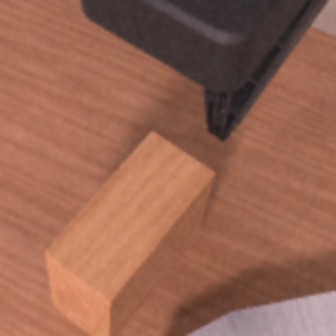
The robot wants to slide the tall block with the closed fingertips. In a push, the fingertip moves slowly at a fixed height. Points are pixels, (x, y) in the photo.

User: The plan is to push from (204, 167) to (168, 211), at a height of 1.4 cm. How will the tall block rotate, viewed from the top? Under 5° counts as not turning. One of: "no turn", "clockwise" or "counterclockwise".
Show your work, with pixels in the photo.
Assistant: In the photo, it goes mostly down.
The center of mass is at (129, 243). Projected to the push's height, it's at (127, 259).
The push's line passes through the center of mass.
Pushing down, through the center of mass, slides it with almost no turn.
Answer: no turn
